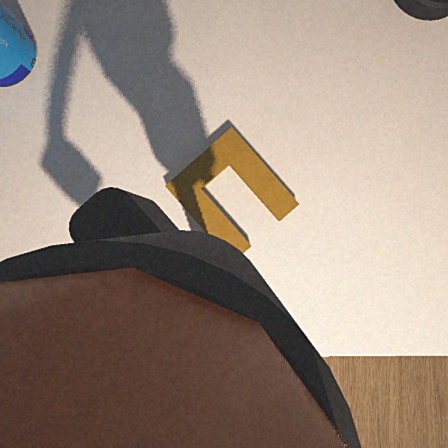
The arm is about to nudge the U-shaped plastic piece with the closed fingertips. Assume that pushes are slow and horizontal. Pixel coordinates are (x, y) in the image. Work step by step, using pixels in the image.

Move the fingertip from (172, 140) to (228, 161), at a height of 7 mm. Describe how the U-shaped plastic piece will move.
Center of mass: (228, 191)
Looking along the push, its line passes 29 mm left of the center of mass.
Pushing on the left turns it clockwise.
Answer: It slides, and turns clockwise by about 15° (seen from above).
